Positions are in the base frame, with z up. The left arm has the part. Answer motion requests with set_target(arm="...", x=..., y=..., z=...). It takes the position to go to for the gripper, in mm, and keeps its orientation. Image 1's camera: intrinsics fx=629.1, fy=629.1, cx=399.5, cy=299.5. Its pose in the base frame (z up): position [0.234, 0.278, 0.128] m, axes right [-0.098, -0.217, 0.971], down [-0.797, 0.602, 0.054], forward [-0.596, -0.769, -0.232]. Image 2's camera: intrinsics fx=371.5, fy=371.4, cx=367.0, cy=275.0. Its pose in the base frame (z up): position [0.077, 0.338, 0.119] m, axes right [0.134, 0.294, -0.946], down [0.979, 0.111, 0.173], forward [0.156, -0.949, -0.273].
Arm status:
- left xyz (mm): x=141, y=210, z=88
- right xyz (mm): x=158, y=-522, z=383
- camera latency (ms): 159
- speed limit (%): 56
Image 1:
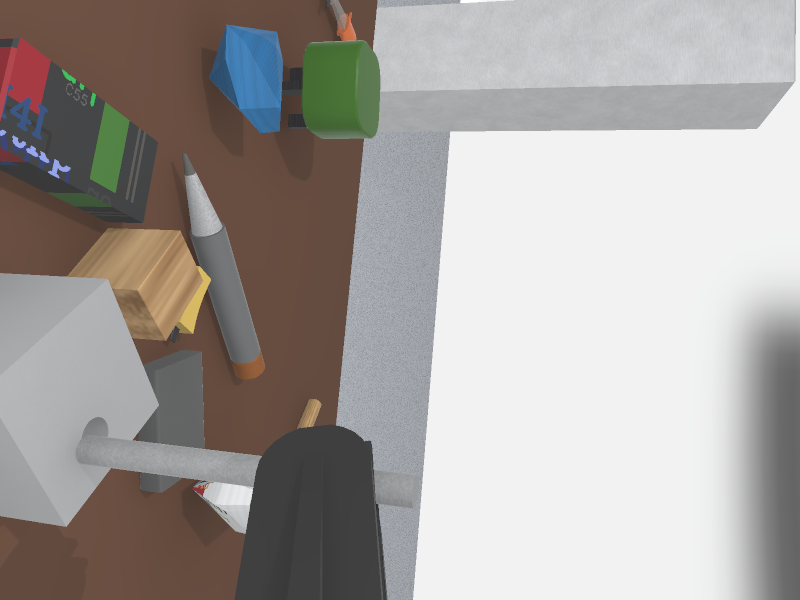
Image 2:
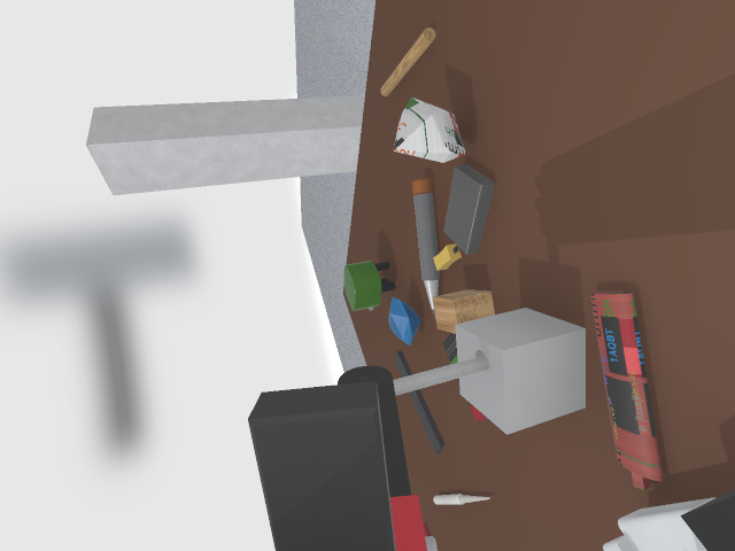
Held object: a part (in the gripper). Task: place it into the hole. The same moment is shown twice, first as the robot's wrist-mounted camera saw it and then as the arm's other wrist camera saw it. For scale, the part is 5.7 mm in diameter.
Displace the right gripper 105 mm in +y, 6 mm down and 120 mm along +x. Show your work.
Now at x=158, y=-522, z=383
Move by x=120, y=105, z=-6
x: 158 + 120 = 278
y: -522 + 105 = -417
z: 383 - 6 = 377
So: set_target(arm="right", x=278, y=-417, z=377)
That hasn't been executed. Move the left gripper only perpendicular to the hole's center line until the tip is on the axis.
set_target(arm="left", x=141, y=206, z=88)
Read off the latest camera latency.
159 ms
